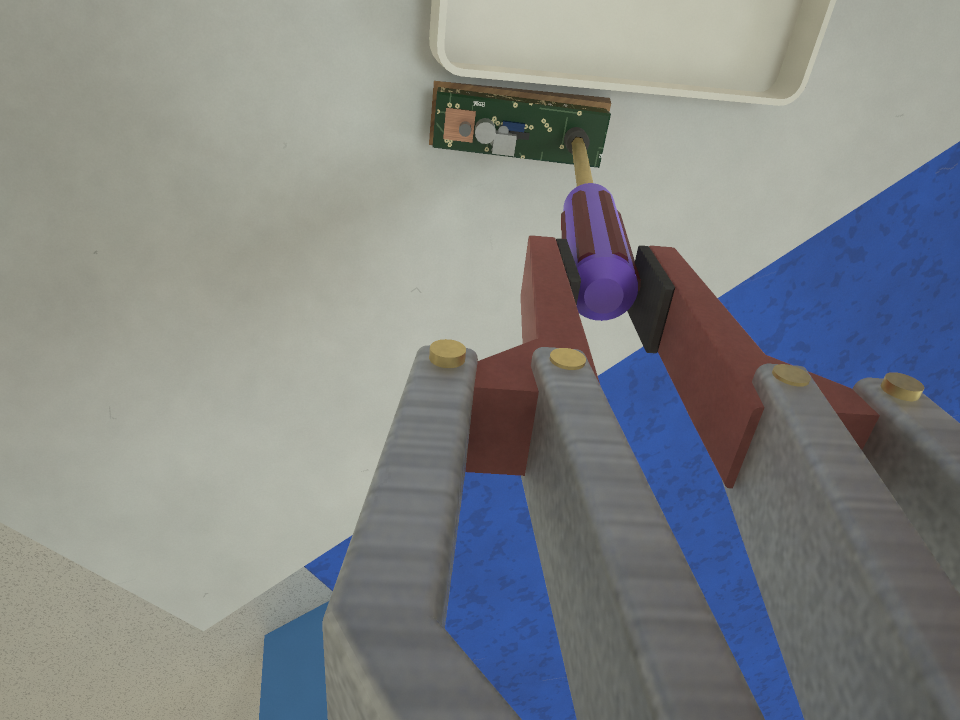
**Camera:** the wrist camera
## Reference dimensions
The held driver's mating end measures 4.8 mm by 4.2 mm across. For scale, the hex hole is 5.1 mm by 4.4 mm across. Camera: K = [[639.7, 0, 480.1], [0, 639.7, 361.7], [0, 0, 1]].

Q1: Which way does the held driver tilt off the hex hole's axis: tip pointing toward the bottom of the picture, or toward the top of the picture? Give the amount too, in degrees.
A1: down, 1°

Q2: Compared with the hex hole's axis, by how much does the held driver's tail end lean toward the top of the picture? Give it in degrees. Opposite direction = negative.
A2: 1

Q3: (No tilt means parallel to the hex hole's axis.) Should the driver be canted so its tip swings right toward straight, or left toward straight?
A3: Left

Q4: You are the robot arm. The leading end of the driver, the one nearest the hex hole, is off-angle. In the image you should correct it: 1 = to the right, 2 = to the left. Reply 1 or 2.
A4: 2
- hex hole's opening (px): (577, 143)
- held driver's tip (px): (578, 143)
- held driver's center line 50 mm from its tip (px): (584, 179)
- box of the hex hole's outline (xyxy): [571, 136, 584, 149]
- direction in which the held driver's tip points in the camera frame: [0.09, -0.51, 0.86]
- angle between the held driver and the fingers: 6°
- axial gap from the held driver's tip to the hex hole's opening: 0.4 mm
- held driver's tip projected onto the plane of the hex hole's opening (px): (577, 143)
